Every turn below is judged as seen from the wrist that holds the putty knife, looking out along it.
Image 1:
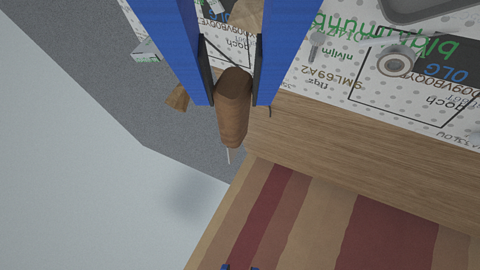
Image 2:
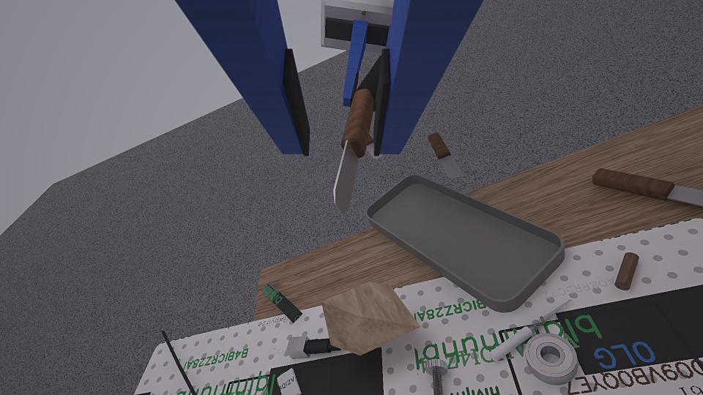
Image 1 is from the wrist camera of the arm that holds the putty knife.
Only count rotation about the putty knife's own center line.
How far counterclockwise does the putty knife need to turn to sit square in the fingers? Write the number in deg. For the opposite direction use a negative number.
28
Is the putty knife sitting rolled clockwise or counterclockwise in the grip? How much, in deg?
Clockwise, 28°
